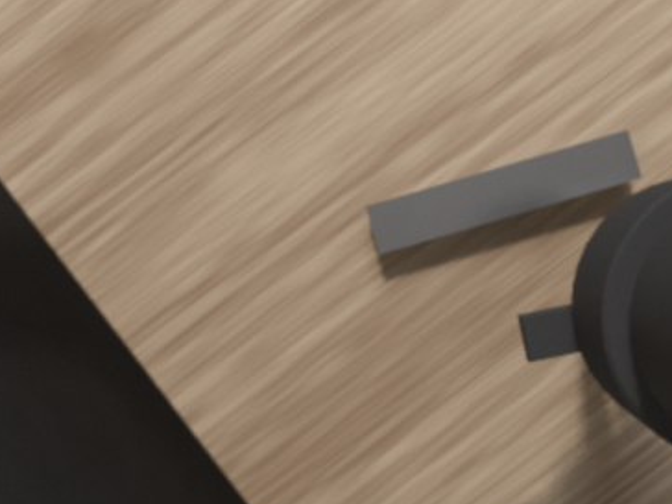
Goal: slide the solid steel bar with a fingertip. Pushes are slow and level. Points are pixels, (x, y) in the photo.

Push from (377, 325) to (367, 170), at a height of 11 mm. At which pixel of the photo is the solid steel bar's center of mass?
(501, 193)

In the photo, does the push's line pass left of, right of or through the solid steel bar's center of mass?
Left of it

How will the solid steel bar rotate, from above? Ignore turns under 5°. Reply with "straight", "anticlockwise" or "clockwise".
clockwise
